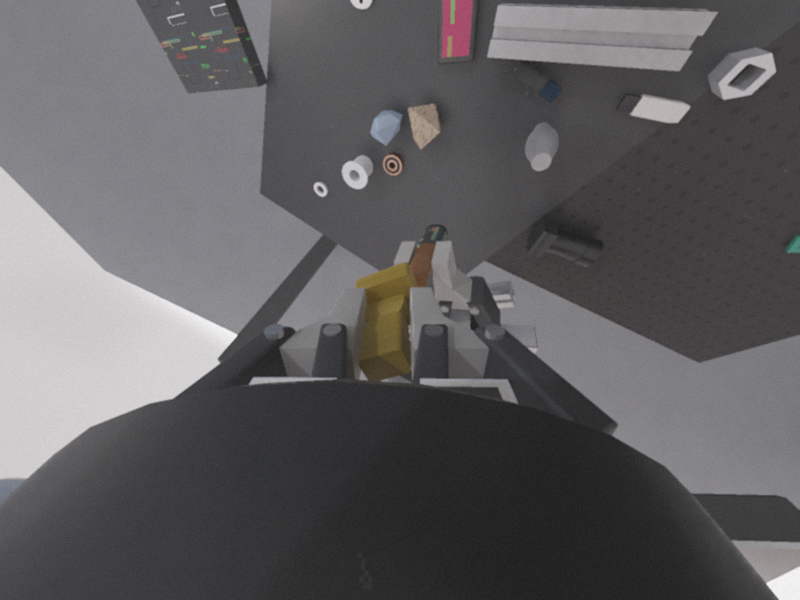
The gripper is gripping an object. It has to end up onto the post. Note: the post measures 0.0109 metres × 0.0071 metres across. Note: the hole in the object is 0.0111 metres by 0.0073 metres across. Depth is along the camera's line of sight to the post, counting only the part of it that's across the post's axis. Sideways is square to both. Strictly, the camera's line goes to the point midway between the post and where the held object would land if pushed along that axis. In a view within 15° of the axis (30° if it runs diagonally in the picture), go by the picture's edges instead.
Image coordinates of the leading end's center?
(390, 289)
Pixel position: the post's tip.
(413, 284)
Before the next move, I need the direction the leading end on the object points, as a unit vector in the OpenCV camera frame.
[0.03, -0.49, 0.87]
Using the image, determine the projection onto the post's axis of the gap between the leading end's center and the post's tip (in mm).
7.1 mm
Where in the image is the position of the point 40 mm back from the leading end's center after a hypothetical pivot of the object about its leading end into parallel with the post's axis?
(351, 357)
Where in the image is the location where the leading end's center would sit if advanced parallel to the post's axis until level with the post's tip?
(394, 281)
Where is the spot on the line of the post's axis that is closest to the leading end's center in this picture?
(410, 292)
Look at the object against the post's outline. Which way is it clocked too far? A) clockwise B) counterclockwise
B
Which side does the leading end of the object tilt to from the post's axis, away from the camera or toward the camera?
away
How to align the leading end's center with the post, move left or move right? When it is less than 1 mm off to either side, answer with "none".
right
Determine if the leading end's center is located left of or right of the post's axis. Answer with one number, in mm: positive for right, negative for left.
-7.9
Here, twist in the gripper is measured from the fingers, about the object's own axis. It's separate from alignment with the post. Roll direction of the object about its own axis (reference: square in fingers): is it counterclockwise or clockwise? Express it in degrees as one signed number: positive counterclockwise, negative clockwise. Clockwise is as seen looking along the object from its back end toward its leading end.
21
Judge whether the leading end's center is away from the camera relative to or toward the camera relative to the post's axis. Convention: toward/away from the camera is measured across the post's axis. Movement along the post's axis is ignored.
away
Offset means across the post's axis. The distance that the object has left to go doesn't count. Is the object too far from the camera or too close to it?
Too far from the camera, by 3.3 mm.
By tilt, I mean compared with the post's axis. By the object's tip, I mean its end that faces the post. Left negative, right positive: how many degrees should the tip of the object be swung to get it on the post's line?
13°
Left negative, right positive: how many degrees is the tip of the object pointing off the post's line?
-13°
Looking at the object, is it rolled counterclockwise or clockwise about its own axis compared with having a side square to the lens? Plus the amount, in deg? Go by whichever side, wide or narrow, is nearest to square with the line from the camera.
counterclockwise, 26°
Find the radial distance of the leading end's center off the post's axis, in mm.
8.6 mm
